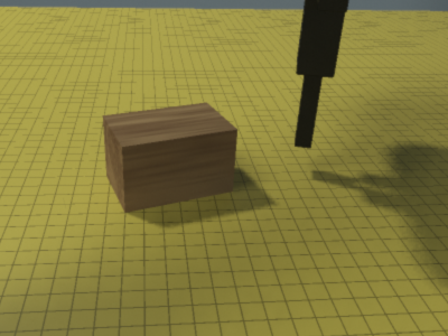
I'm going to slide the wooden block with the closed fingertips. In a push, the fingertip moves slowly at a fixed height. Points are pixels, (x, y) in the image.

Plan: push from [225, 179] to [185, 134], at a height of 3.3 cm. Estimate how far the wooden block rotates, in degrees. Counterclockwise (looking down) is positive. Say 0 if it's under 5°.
20
